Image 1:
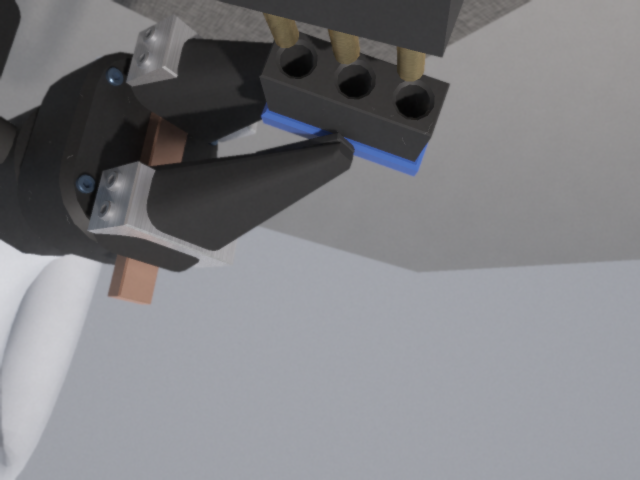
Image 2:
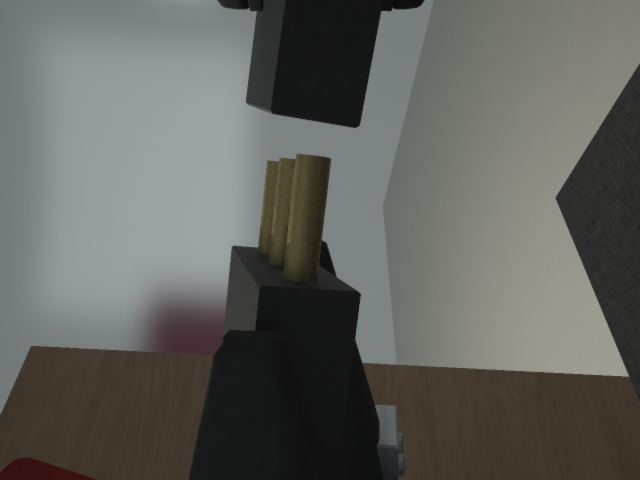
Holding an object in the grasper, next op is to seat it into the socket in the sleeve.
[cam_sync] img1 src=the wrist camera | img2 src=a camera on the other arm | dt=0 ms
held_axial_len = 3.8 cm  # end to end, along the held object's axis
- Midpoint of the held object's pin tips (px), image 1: (346, 52)
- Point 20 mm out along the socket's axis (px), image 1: (363, 19)
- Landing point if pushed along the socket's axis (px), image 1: (345, 69)
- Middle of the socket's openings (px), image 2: (291, 114)
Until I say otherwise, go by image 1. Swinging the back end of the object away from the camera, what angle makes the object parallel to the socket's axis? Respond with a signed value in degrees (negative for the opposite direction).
-3
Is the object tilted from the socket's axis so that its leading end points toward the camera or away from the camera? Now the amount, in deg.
3° toward
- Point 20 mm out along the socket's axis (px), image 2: (273, 236)
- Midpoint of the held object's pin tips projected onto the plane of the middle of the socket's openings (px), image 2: (301, 116)
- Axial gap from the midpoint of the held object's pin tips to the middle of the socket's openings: 7 mm
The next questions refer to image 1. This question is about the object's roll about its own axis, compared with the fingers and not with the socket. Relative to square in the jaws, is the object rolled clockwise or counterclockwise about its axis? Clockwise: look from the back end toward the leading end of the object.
Clockwise
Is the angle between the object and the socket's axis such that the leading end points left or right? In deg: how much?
10° right
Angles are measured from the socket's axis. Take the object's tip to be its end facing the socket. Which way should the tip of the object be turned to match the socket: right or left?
Left
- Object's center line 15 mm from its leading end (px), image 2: (284, 254)
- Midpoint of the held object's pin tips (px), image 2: (294, 159)
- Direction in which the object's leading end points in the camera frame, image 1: [0.16, 0.17, 0.97]
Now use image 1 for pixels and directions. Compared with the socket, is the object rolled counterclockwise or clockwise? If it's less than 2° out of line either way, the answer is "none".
none
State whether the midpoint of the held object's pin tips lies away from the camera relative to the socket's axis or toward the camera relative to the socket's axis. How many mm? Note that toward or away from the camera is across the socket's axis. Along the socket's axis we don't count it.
2 mm away
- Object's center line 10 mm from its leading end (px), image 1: (340, 16)
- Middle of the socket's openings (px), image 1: (354, 79)
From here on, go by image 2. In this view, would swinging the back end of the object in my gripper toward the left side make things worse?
No
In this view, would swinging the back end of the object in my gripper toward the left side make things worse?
No
